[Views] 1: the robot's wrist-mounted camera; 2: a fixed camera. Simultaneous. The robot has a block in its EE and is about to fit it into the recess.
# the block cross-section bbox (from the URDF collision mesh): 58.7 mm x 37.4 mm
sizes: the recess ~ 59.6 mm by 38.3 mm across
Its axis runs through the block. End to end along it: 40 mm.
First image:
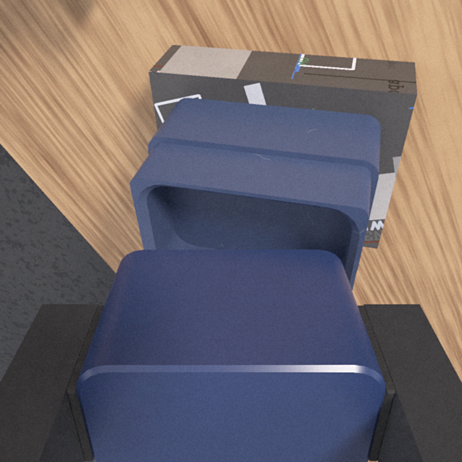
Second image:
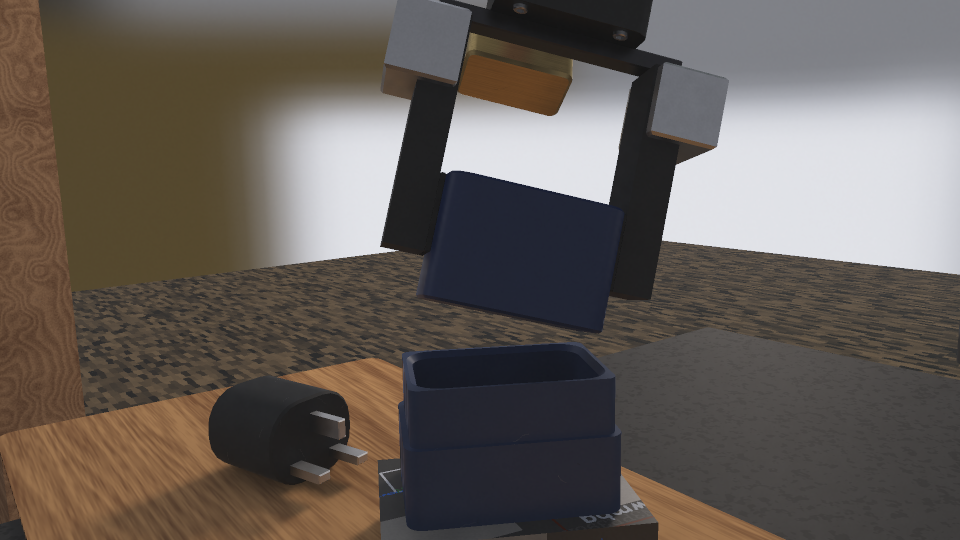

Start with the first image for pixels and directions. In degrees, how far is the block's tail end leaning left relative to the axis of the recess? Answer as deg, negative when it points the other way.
-11
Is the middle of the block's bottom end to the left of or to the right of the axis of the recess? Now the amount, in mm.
Right, 1.3 mm
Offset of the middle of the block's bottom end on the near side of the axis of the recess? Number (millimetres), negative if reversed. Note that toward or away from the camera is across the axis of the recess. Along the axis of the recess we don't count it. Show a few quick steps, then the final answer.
The first image: leading end at [230, 304], recess at [243, 251]
The second image: leading end at [505, 315], recess at [502, 364]
Let g be the gap along the axis, d the offset away from the first image's camera, and s the offset to the right in the first image
s ≈ 1.3 mm
In the first image it looks 15.0 mm out along the axis: 0.73 g + 0.69 d = 15.0
In the second image it looks 15.9 mm out along the axis: 0.96 g - 0.29 d - 0.02 s = 15.9
Solving: g = 17.5 mm, d = 3.2 mm
Answer: -3.2
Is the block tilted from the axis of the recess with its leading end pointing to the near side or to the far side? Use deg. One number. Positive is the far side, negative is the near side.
15
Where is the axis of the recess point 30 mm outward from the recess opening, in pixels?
[216, 333]
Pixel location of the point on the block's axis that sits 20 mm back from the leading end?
[230, 359]
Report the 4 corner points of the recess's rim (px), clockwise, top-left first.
[140, 187], [355, 217], [337, 309], [158, 277]
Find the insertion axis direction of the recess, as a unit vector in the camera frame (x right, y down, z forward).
[0.25, -0.66, 0.71]
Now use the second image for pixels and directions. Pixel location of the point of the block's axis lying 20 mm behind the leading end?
[517, 256]
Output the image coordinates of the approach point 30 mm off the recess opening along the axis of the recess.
[501, 276]
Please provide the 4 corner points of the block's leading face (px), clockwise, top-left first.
[416, 298], [426, 297], [604, 334], [572, 330]
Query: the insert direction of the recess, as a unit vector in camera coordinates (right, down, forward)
[0.02, 0.99, 0.17]
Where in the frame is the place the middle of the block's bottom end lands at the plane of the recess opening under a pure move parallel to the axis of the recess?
[506, 366]
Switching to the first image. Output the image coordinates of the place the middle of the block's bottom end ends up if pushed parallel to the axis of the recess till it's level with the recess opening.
[245, 259]
